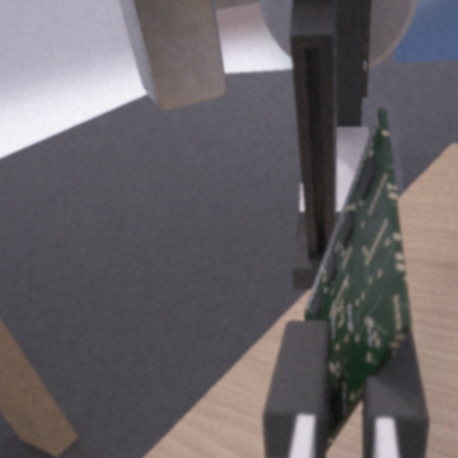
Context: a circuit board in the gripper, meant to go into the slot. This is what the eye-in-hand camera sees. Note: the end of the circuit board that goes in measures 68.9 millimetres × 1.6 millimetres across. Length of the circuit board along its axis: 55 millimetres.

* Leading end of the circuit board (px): (337, 229)
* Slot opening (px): (317, 175)
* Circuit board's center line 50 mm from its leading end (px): (342, 400)
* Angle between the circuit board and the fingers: 27°
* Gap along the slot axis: 15.2 mm
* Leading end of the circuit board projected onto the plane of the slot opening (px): (338, 184)
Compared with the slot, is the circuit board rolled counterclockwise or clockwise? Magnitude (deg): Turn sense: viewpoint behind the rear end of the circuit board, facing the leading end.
Clockwise, 16°
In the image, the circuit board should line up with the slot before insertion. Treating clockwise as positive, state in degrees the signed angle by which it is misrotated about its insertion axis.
+16°
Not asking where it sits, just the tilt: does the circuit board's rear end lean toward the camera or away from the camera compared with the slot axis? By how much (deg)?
Toward, 7°
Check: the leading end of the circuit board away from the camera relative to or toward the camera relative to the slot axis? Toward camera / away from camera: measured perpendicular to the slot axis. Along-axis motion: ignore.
Away
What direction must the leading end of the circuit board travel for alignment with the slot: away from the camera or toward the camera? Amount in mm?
Toward, 3.1 mm
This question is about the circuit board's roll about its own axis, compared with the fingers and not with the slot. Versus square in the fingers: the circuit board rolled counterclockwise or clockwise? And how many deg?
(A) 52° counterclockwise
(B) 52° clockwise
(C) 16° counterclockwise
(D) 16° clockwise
D
